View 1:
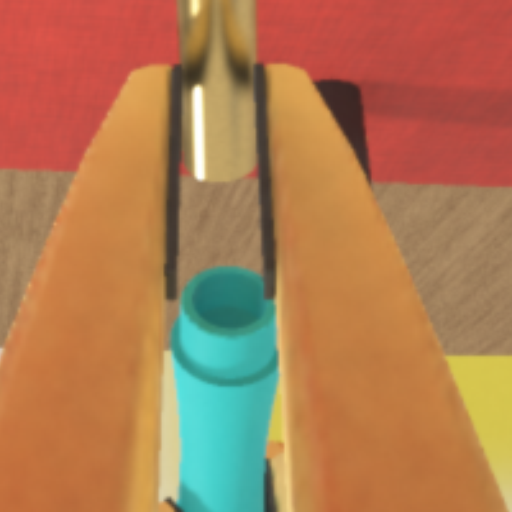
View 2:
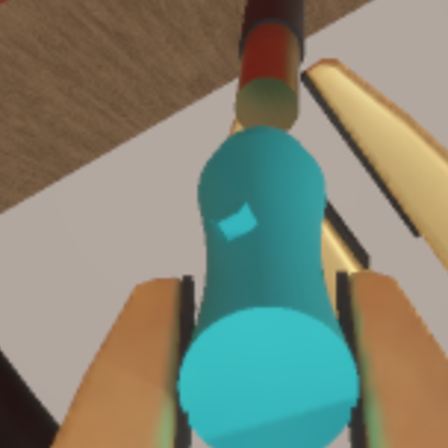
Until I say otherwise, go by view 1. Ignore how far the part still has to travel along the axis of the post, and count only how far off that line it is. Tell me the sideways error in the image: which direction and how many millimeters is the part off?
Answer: Right, 1.0 mm

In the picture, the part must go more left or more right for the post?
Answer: More left

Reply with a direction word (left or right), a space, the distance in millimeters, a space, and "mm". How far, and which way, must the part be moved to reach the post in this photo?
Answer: left 1.0 mm

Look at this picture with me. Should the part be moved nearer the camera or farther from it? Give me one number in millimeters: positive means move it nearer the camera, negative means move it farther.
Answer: -1.2 mm

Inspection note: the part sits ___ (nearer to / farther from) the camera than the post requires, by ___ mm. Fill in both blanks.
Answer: Nearer to, 1.2 mm

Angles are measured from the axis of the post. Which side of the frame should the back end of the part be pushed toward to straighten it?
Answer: Right

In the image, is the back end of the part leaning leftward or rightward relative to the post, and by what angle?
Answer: Leftward, 3°
